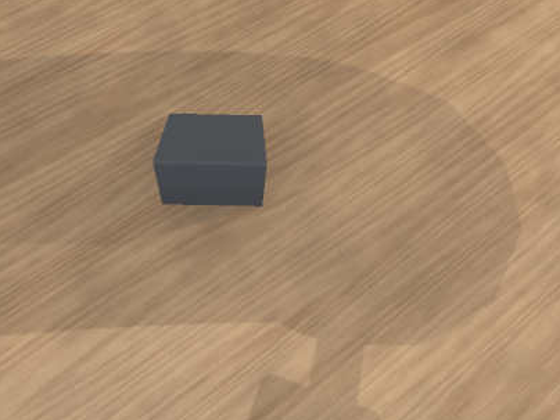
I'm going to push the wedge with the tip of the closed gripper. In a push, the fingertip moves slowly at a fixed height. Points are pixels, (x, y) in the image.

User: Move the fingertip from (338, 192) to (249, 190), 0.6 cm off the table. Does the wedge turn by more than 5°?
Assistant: Yes
